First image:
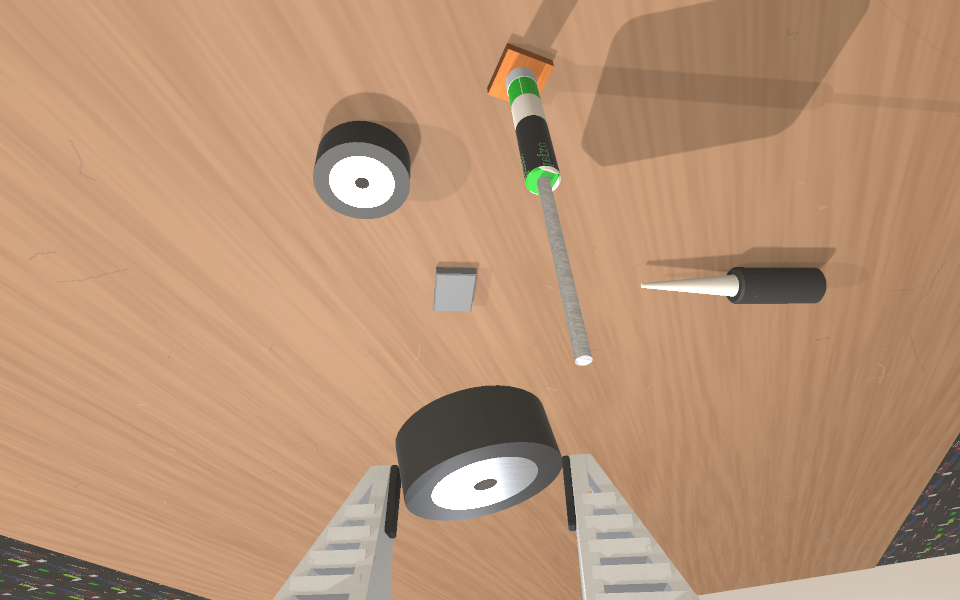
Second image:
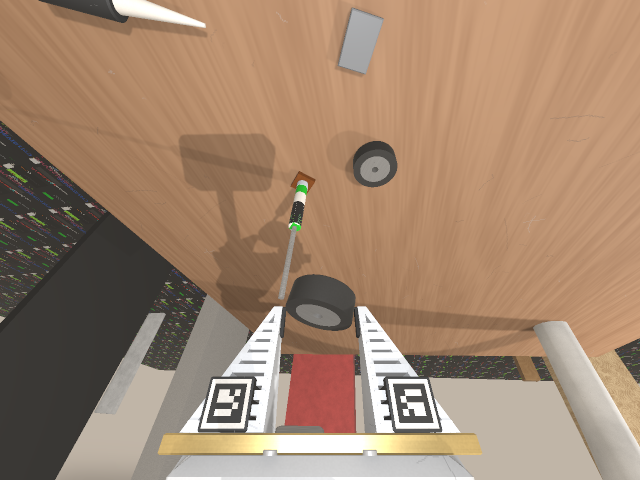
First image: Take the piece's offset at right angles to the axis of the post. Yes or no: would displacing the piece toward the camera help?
Yes

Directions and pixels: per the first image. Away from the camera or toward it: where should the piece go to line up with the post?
Toward it

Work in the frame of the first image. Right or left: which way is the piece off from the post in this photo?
It's off to the left.

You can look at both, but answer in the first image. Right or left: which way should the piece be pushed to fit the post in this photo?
It should be pushed to the right.

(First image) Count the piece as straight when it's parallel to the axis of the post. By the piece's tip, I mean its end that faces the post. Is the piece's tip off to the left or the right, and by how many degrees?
The left, 10°

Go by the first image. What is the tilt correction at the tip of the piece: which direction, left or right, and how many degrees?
Right, 10°

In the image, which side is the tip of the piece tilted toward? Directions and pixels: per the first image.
Left
